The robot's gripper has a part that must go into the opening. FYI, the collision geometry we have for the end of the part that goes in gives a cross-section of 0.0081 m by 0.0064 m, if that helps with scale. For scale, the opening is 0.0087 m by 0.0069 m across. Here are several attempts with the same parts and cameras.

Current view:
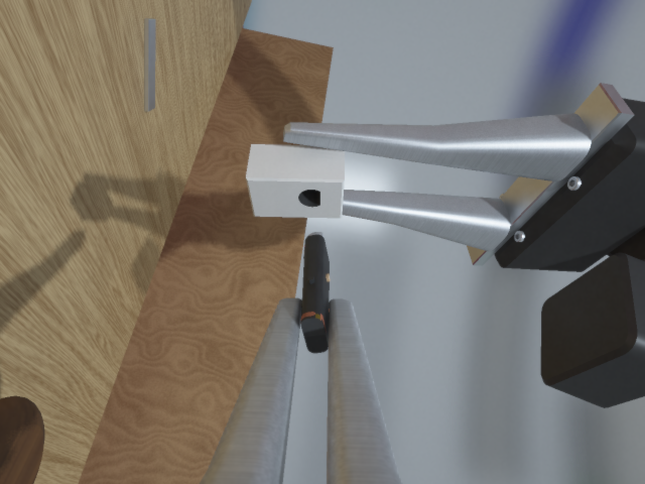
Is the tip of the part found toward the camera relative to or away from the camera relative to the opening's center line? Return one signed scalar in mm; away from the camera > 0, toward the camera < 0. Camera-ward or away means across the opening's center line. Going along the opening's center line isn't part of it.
-1.7
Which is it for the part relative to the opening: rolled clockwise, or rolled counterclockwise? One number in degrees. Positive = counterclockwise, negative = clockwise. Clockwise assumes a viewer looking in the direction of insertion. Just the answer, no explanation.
11

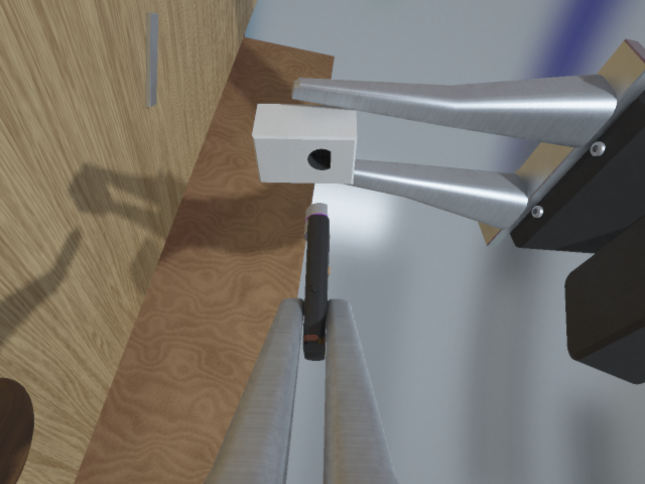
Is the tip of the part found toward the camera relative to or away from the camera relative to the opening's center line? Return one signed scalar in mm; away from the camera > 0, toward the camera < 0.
0.0
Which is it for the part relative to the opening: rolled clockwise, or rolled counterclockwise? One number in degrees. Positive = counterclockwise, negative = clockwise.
2

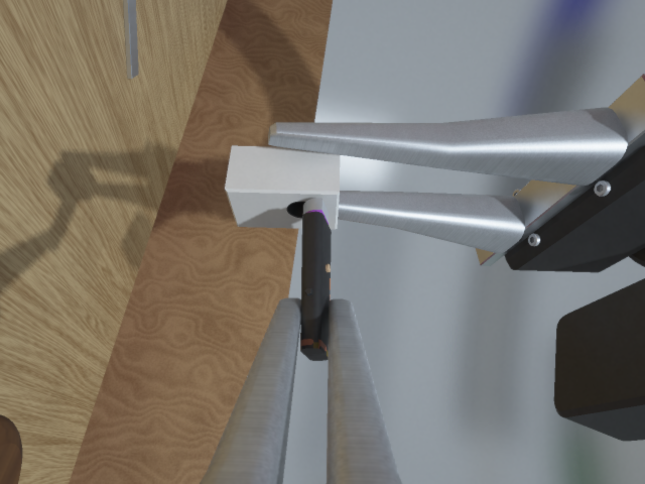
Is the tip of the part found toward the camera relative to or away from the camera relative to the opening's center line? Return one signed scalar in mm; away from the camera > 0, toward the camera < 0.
-4.2
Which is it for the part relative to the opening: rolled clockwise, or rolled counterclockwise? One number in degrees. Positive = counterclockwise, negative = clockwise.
16

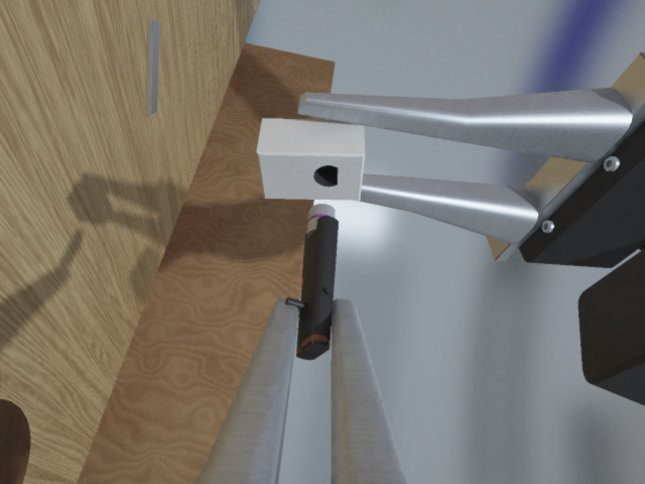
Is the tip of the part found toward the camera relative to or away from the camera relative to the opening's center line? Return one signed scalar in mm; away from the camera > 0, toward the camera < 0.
0.6
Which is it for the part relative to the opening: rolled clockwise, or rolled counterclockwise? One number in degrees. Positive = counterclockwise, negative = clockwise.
-28

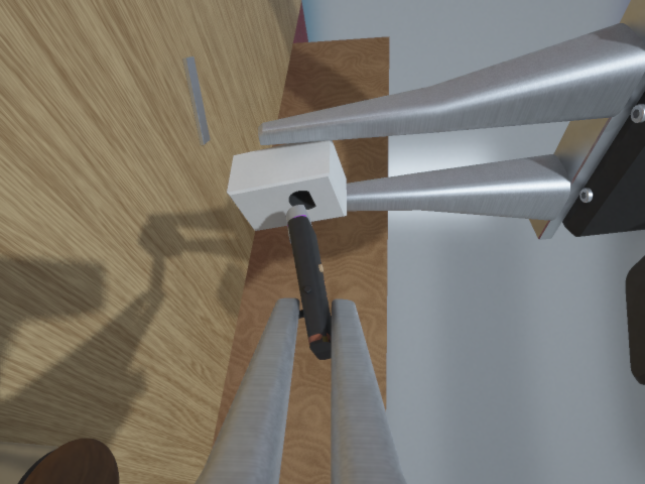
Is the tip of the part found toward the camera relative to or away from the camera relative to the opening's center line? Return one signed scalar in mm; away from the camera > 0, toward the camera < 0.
-1.5
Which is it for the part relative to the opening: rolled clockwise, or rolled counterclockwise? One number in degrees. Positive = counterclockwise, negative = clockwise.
-2

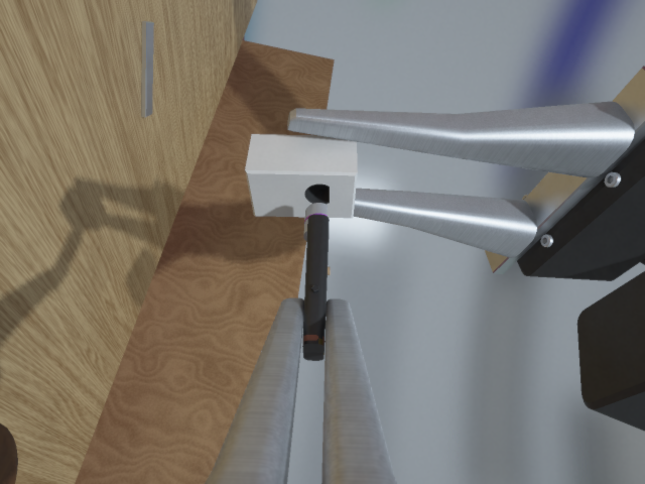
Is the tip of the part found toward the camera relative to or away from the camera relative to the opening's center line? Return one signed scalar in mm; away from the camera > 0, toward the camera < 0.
0.0
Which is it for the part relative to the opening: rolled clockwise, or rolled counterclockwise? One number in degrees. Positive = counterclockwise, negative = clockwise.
0

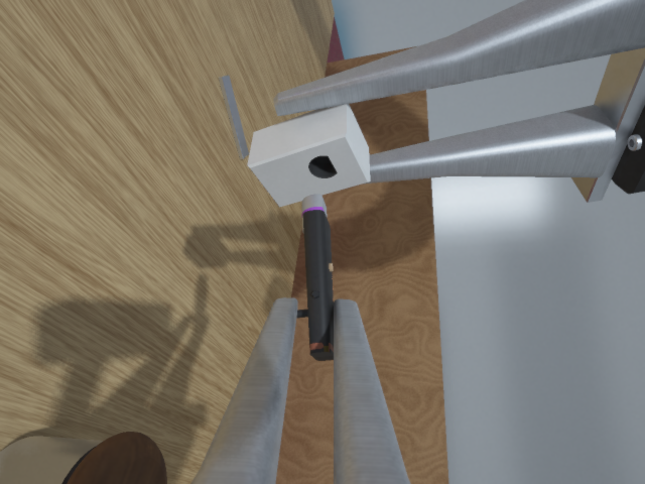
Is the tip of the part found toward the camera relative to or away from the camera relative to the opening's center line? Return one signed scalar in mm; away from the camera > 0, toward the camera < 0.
0.4
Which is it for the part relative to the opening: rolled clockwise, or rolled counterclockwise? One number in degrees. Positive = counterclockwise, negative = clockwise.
-13

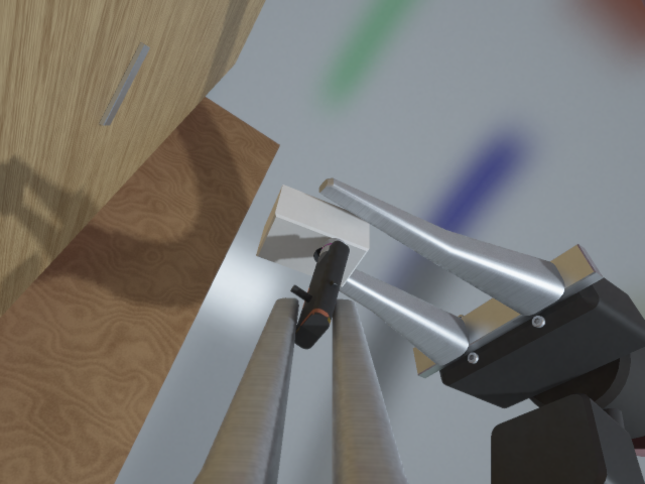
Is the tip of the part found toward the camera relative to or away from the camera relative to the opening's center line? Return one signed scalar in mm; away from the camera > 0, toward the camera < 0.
-5.9
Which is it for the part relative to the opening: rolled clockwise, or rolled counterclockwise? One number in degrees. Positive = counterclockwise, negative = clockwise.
-9
